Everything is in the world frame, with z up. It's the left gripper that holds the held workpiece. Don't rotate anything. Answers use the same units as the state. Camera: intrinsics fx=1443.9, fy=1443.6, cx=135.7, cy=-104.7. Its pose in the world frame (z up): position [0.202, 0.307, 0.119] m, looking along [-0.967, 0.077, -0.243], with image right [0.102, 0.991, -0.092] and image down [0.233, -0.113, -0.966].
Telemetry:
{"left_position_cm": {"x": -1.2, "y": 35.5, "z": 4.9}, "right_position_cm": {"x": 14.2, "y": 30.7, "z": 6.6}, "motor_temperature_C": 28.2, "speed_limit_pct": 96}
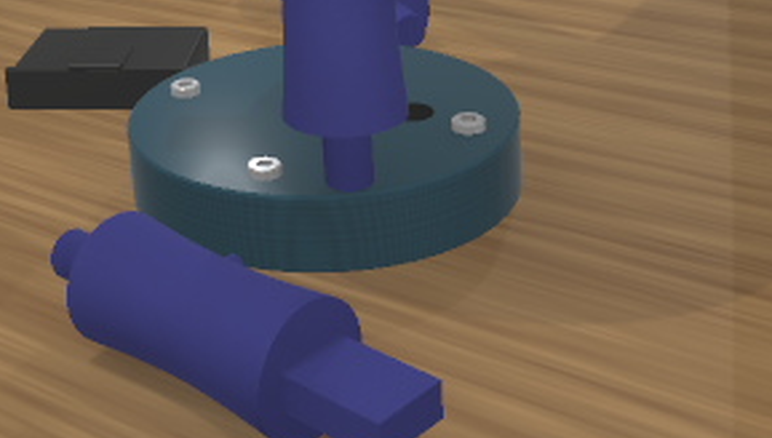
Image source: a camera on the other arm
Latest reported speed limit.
96%

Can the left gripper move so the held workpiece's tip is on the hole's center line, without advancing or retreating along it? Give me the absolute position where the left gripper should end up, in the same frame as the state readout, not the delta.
{"x": -3.7, "y": 37.2, "z": 4.9}
